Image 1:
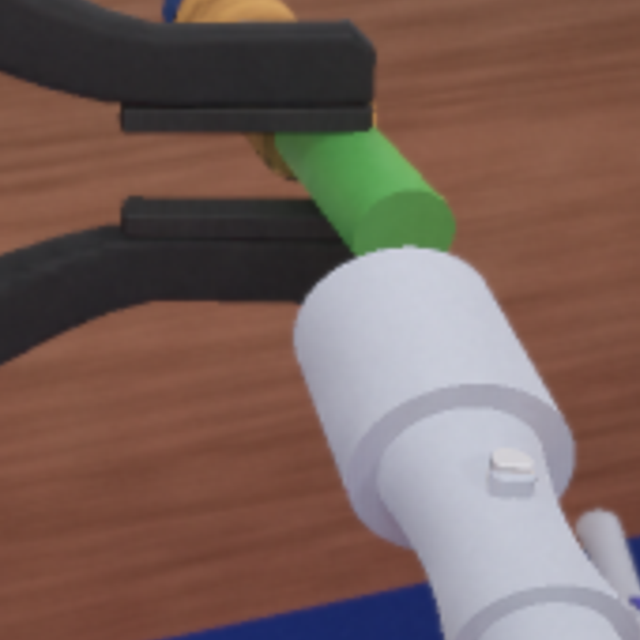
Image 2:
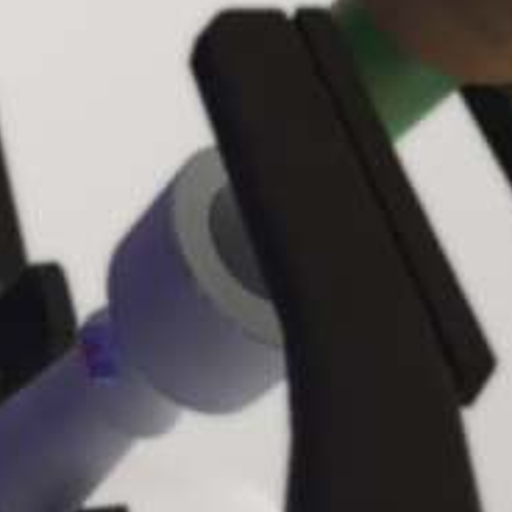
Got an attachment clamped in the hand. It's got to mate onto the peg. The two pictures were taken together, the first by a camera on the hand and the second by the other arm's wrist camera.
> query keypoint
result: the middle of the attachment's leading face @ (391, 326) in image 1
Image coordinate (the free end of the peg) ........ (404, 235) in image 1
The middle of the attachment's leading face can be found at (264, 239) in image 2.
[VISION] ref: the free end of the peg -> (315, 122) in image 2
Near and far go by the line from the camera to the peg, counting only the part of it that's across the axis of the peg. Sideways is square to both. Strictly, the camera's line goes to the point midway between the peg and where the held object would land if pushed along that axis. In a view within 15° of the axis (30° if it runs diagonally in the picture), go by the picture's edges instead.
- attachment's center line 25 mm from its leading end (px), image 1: (502, 562)
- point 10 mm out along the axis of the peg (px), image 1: (453, 293)
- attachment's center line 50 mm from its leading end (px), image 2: (75, 421)
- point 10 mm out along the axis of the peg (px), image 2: (271, 167)
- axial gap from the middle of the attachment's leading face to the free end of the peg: 11 mm
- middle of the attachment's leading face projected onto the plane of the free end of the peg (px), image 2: (314, 194)
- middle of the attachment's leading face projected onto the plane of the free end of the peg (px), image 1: (343, 260)
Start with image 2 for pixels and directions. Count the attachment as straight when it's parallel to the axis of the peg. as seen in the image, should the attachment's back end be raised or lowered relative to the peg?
it should be raised.
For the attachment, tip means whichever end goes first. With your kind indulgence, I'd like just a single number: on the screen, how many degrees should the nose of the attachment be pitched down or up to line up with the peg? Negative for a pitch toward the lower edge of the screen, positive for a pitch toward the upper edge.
-4°
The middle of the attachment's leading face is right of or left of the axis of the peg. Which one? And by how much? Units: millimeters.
left, 2 mm
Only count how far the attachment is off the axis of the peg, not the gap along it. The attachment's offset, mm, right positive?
-2 mm
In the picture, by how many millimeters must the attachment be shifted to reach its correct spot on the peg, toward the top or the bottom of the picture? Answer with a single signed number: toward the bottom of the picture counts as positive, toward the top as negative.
-5 mm
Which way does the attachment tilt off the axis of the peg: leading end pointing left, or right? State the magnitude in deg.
right, 6°
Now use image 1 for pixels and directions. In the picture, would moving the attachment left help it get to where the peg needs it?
No
